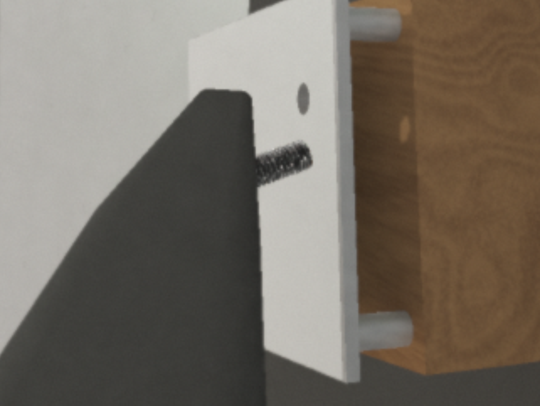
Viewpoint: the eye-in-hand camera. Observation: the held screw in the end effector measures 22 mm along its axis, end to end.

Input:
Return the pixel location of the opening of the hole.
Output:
(303, 98)

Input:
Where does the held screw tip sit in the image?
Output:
(305, 154)

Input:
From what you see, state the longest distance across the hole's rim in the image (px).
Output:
33 px

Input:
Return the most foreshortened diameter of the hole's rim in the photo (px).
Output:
12 px

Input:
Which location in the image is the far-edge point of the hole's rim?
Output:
(297, 99)

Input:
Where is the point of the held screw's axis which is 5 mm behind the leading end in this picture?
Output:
(269, 166)

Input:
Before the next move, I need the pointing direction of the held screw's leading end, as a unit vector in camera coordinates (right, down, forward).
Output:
[0.86, -0.25, 0.44]

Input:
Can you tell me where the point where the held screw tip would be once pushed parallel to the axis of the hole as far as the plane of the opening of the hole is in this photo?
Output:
(381, 152)

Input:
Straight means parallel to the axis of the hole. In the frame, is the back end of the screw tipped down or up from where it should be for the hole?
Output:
down

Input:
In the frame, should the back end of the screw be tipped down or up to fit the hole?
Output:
up

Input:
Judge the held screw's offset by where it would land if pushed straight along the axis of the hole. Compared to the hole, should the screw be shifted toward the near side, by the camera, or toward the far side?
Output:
Toward the far side, 26.0 mm.

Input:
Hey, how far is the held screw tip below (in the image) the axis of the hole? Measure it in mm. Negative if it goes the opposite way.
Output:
+7.5

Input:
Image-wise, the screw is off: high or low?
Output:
Low
